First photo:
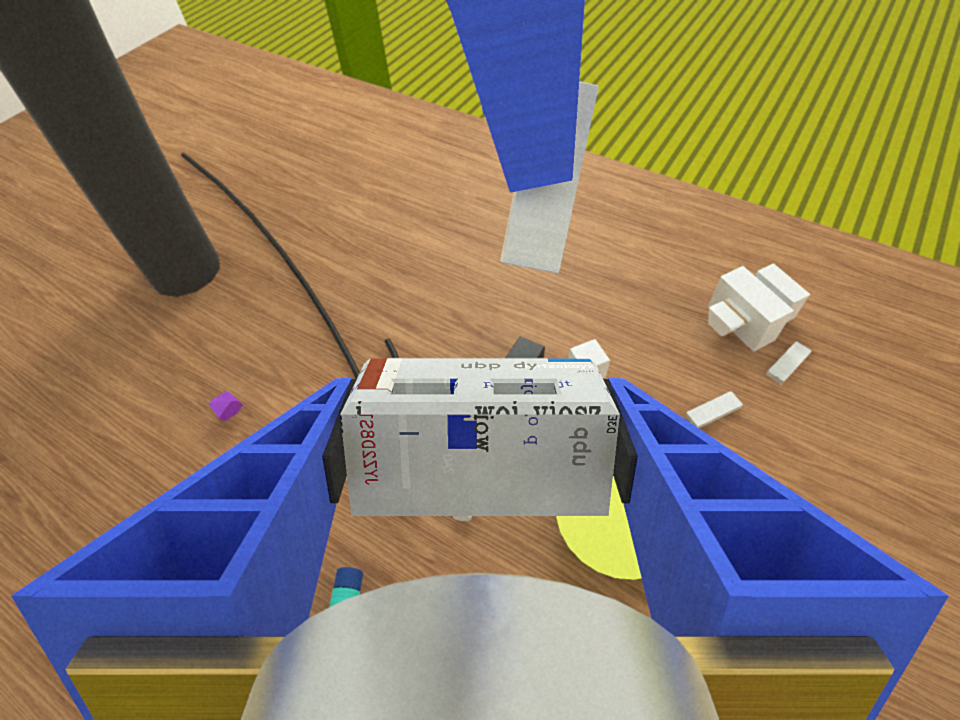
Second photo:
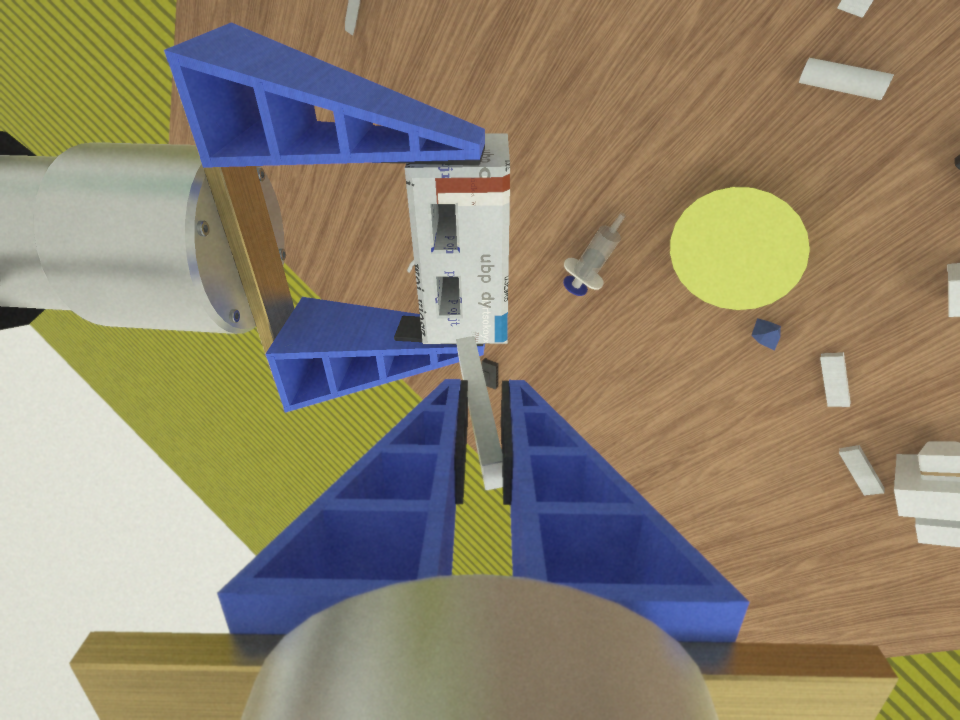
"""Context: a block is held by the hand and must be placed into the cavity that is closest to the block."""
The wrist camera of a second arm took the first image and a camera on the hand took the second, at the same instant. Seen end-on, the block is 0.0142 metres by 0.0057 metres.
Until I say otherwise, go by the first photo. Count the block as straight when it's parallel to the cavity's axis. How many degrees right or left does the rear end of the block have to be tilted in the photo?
10° left.
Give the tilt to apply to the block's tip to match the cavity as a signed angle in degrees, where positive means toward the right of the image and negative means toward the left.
+10°
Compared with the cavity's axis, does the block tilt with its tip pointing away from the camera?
No
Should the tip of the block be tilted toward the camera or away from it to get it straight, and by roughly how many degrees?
Away from the camera, 12°
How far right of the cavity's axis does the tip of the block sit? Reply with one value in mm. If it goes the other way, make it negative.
0
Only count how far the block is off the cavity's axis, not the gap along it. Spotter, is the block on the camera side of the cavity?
No
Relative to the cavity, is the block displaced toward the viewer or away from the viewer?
Away from the viewer
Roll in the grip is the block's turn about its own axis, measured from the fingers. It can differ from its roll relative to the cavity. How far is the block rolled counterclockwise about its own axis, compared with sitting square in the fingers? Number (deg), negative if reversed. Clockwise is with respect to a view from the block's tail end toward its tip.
4
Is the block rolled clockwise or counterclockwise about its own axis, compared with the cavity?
Counterclockwise
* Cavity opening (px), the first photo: (524, 386)
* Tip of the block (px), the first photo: (528, 267)
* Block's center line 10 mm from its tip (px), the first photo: (537, 227)
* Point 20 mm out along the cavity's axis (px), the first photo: (527, 312)
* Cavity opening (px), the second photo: (448, 297)
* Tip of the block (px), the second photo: (467, 351)
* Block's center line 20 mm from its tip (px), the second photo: (478, 403)
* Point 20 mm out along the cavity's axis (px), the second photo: (445, 332)
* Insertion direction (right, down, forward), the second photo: [0.01, -0.64, 0.77]
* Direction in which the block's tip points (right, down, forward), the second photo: [-0.18, -0.76, 0.63]
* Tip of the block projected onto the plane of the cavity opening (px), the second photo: (469, 299)
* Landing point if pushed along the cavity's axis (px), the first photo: (525, 374)
